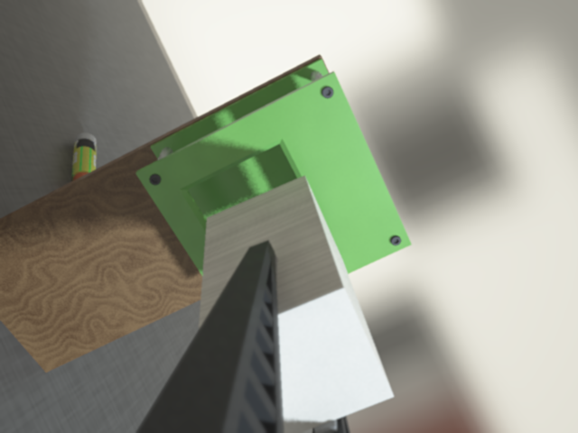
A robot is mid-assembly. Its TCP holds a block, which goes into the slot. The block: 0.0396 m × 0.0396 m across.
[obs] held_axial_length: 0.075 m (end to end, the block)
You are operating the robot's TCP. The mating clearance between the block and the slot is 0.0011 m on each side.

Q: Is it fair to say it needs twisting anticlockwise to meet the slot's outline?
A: Yes
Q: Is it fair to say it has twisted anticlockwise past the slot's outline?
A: No
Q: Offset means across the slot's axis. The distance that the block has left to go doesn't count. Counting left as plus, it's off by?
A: -6.9 mm
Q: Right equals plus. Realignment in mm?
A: -6.9 mm
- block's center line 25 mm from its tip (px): (282, 273)
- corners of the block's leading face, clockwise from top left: (206, 217), (304, 175), (342, 259), (251, 297)
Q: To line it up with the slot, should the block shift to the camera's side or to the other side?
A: the camera's side
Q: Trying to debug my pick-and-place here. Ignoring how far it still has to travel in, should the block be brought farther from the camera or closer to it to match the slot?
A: Closer
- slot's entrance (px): (256, 211)
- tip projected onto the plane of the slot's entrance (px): (274, 221)
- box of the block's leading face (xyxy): [206, 175, 342, 297]
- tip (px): (276, 239)
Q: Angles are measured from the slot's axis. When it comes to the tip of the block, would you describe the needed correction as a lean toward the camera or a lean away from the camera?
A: Away
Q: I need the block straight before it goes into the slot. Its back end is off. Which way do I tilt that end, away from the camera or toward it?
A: Toward the camera.
